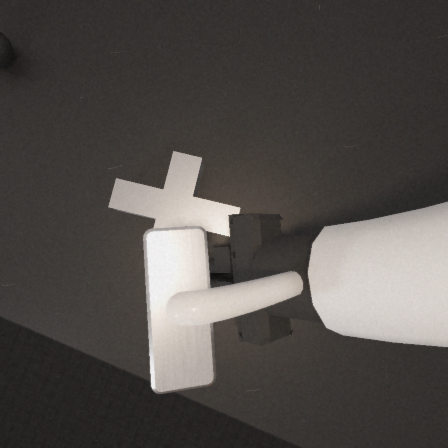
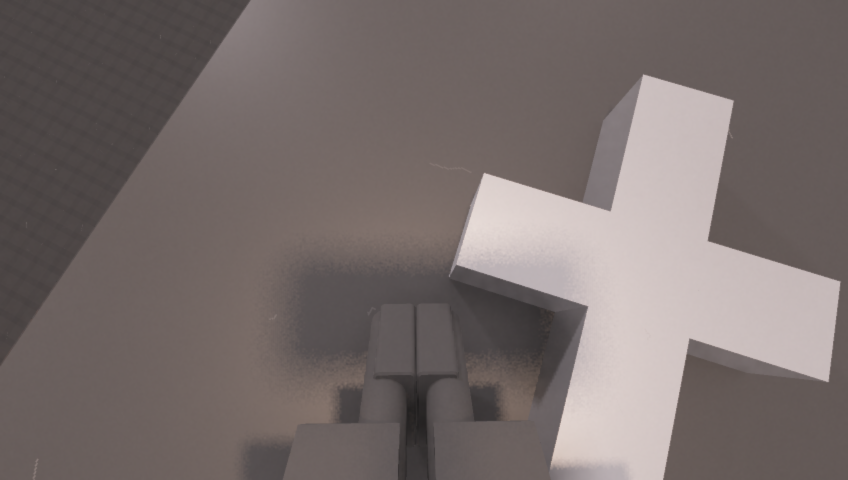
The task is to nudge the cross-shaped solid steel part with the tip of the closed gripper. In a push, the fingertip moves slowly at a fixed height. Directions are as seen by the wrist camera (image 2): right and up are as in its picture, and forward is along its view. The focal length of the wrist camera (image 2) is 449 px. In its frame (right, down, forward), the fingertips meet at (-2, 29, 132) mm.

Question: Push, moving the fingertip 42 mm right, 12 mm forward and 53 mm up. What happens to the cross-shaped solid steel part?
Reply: It slides, and turns clockwise by about 40° (seen from above).
